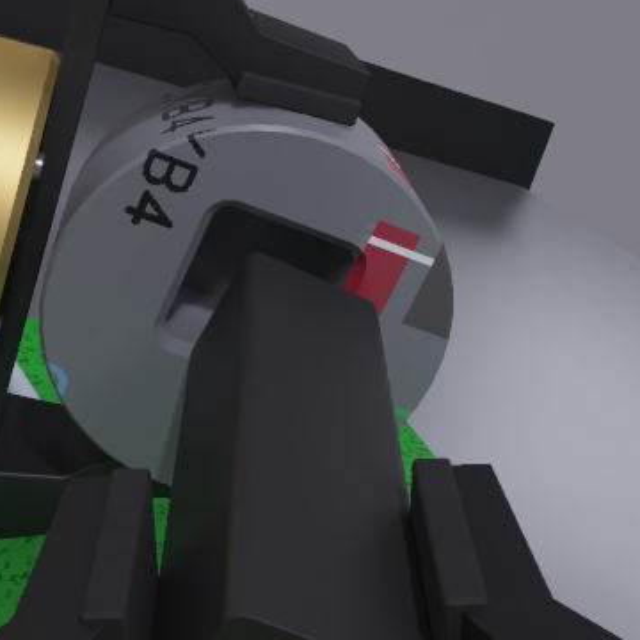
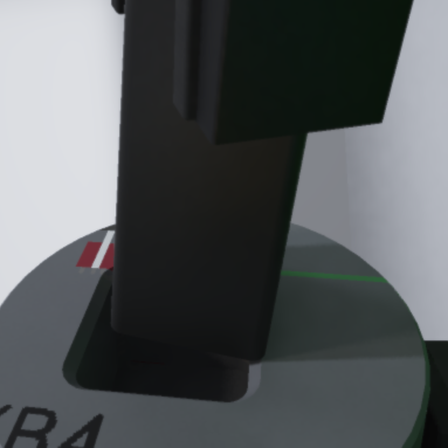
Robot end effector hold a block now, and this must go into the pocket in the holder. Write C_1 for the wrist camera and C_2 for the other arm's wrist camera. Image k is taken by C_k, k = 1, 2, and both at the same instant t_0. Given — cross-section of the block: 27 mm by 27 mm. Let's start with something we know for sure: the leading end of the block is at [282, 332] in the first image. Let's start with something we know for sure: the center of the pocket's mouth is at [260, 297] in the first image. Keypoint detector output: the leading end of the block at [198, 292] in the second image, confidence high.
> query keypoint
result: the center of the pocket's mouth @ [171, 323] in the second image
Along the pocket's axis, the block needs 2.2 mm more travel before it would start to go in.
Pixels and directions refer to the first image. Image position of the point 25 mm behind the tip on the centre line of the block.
[283, 424]
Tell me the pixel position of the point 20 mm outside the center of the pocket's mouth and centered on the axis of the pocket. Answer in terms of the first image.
[269, 356]
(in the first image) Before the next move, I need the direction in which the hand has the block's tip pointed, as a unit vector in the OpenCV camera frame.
[-0.02, -0.37, 0.93]
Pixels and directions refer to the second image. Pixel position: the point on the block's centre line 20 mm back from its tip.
[209, 204]
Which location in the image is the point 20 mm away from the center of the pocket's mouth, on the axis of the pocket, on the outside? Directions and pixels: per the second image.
[168, 228]
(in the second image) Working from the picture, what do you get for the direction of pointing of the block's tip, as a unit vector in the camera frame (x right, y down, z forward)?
[-0.10, 0.90, 0.43]
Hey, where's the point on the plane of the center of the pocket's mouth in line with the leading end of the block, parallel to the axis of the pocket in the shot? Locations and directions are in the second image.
[198, 301]
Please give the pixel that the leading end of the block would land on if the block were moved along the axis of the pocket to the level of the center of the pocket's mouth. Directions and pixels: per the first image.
[281, 326]
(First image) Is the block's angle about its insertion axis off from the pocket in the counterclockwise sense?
No.
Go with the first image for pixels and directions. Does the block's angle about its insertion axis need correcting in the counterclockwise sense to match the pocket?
Yes.
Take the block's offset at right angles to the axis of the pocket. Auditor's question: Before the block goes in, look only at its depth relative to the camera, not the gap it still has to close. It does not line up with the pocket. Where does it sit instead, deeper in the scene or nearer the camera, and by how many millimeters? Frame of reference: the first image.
Deeper in the scene, 6.9 mm
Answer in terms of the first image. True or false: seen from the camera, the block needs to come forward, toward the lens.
True
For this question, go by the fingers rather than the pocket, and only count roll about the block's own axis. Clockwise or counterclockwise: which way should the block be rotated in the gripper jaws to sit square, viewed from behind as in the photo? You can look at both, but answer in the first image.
Counterclockwise
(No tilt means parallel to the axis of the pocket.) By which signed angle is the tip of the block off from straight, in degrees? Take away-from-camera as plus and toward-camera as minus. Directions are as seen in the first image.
-4°
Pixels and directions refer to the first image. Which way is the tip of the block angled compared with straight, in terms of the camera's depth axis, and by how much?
Toward the camera, 4°
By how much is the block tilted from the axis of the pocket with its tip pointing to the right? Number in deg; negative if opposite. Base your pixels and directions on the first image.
6
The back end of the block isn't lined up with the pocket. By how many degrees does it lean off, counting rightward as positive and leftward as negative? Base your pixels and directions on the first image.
-6°
